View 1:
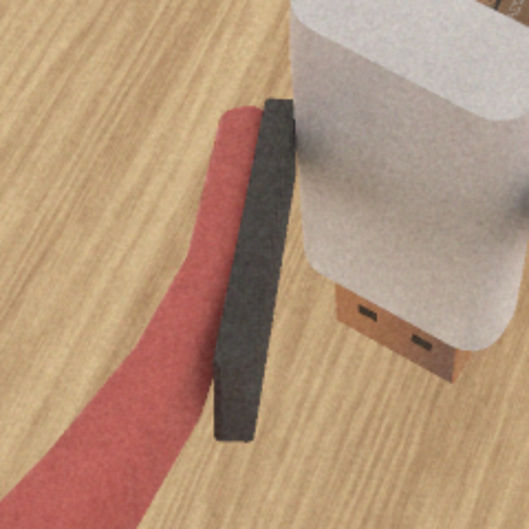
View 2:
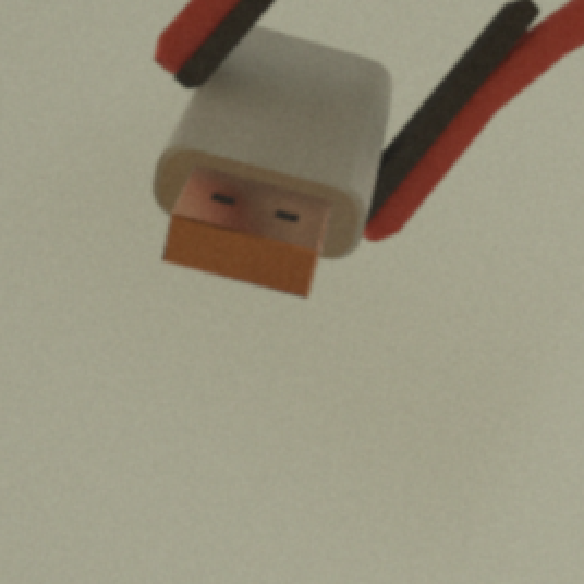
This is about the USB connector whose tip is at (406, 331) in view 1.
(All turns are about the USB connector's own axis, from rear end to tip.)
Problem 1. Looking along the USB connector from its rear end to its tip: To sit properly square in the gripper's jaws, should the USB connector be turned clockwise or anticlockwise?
anticlockwise
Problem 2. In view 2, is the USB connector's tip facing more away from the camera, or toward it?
toward
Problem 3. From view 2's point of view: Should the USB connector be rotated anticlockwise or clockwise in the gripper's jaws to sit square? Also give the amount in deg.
clockwise, 28°
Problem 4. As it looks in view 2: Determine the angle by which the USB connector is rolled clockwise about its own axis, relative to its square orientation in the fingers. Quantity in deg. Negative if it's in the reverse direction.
-28
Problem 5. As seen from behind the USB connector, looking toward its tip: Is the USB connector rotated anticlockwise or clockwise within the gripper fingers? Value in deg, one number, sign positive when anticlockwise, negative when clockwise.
-28
